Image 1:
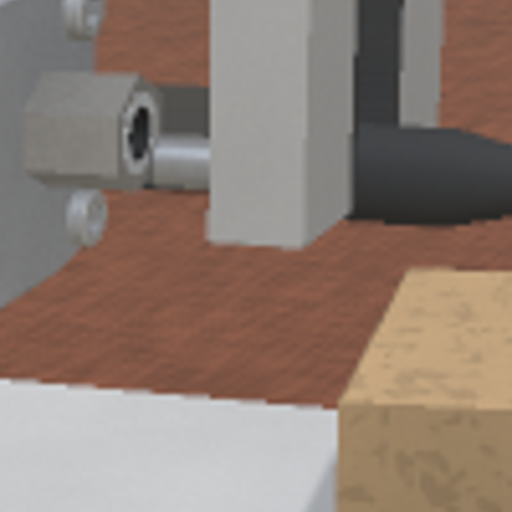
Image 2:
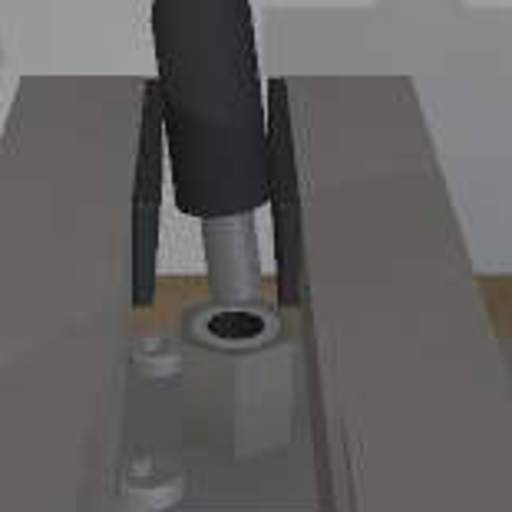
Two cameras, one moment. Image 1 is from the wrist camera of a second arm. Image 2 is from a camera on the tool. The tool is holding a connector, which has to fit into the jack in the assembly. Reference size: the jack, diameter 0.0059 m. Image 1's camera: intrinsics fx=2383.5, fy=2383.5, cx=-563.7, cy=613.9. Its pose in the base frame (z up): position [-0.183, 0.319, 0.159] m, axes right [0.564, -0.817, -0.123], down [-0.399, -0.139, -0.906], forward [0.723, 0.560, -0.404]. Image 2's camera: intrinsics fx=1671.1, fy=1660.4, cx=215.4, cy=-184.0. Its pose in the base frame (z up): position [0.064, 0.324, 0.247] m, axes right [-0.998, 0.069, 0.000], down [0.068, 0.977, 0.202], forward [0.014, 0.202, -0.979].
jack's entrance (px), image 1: (139, 133)
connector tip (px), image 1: (152, 160)
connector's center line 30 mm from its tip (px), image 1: (446, 178)
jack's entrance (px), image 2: (235, 325)
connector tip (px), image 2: (237, 298)
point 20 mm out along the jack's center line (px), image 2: (235, 139)
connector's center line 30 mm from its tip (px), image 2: (201, 18)
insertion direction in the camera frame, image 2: [0.00, 0.98, 0.20]
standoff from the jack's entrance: 2 mm
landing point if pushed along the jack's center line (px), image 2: (237, 311)
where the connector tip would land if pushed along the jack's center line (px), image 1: (139, 159)
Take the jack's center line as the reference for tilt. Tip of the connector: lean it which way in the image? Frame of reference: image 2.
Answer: Left
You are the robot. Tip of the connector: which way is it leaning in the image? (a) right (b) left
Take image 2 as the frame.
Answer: a
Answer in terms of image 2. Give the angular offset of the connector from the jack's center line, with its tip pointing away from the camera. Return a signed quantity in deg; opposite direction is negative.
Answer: -2
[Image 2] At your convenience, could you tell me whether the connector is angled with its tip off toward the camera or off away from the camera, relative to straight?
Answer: Toward
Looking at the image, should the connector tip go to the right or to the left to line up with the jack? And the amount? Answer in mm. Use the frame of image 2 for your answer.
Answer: 0 mm
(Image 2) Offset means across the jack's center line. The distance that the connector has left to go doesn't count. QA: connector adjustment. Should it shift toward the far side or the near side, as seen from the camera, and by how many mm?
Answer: Near side, 3 mm
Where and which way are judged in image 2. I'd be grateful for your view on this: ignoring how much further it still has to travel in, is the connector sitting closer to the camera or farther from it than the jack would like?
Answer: farther
